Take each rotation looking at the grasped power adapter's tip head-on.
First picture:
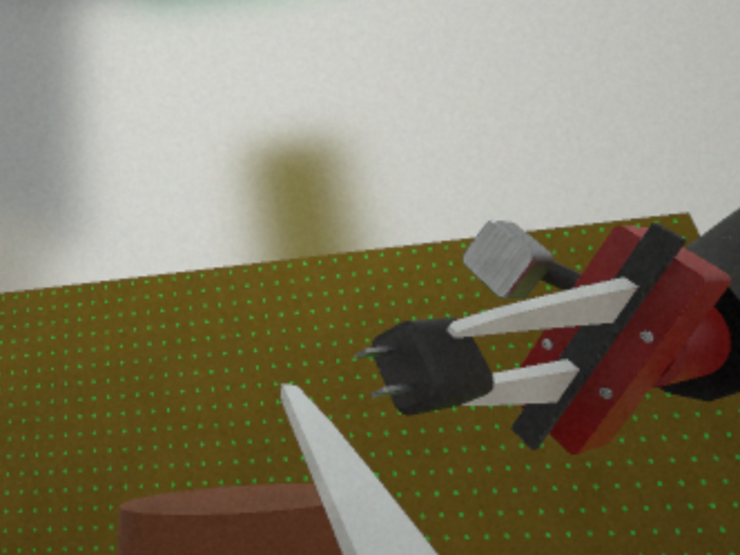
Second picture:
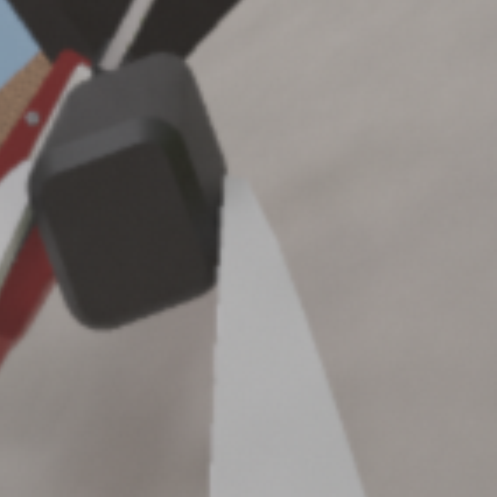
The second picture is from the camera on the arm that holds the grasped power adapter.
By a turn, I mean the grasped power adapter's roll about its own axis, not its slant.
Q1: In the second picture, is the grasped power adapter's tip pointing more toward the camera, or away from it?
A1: Away
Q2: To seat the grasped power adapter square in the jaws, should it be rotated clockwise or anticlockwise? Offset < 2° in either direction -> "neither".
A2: Anticlockwise
